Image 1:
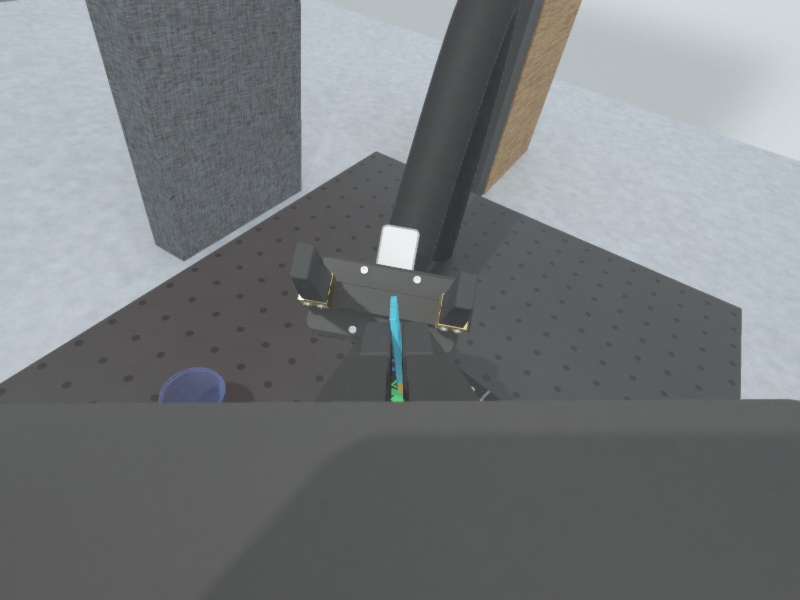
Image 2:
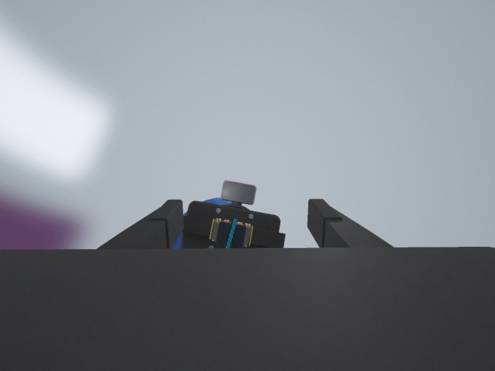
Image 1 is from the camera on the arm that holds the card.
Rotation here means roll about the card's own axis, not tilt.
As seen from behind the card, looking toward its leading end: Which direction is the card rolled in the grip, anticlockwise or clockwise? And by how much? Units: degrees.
6° anticlockwise

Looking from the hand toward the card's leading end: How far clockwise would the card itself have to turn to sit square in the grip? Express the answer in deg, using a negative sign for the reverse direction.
6

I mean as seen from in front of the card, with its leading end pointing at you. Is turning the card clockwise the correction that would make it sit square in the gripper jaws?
No
